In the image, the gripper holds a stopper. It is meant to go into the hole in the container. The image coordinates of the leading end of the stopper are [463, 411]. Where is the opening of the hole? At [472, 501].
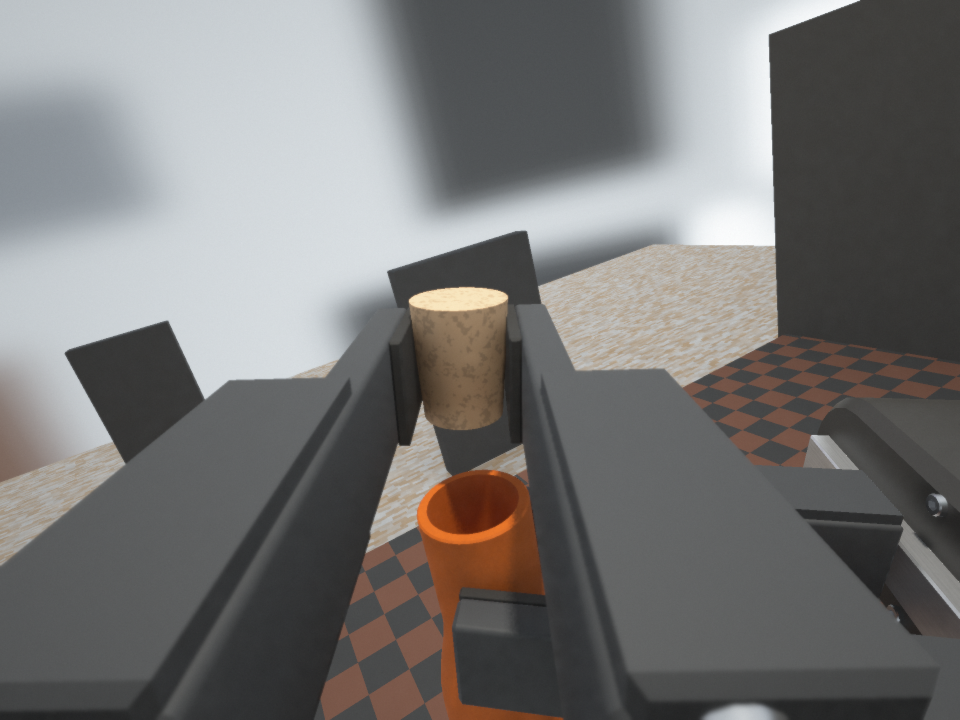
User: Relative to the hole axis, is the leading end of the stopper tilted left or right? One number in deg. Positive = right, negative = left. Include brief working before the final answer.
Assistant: Leading end at [463, 411]
20 mm back along its center line: [460, 332]
If it were straight, that would be at [448, 333]
The difference has a component of 11.9 px right
At about 4.38 px/mm, that's 11.9 / 4.38 = 2.7 mm
Its rear end leans asin(2.7 / 20) = 8° that way, so its leading end points left
Final answer: -8
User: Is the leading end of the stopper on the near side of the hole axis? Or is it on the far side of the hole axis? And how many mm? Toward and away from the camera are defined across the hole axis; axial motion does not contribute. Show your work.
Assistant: Leading end at [463, 411], hole at [472, 501]
Gap along the axis ≈ 15.1 mm
Pushed straight in, it lands at [474, 464]
Its miss has a component of 36.4 px to the far side
Scale that way ≈ 2.42 px/mm
Offset = 36.4 / 2.42 = 15.0 mm
Final answer: 15.0 mm to the far side
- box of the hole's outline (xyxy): [426, 474, 518, 534]
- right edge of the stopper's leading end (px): [502, 408]
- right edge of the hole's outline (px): [517, 491]
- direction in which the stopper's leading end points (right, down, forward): [0.03, 0.94, 0.35]
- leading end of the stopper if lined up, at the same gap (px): [460, 444]
